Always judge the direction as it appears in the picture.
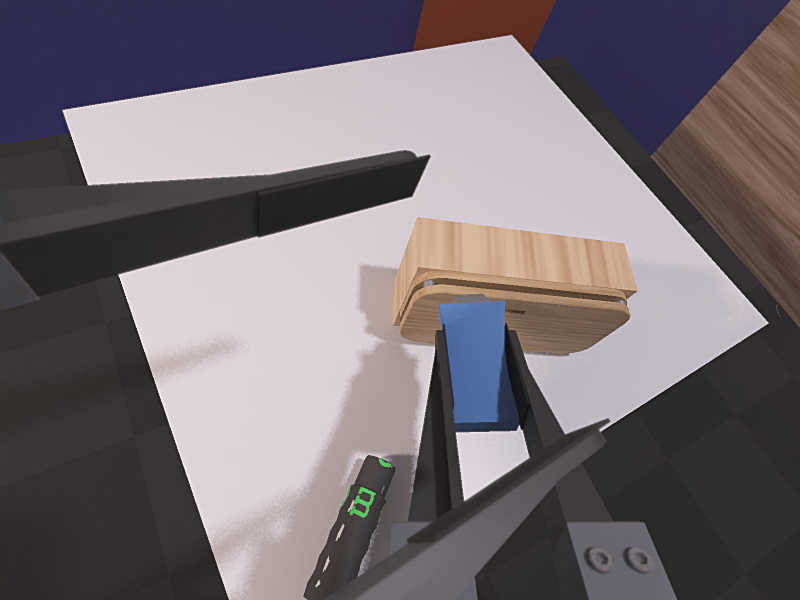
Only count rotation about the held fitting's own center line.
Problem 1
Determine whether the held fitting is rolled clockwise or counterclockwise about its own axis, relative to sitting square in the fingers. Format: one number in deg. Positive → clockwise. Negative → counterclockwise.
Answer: -6
